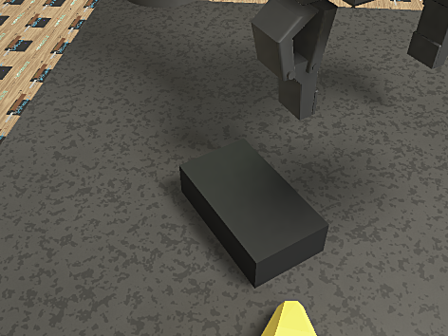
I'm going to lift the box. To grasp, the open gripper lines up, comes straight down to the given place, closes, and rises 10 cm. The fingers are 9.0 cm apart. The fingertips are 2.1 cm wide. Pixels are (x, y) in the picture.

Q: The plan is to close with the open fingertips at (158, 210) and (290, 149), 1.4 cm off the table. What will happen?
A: It's held firmly, and lifts cleanly.
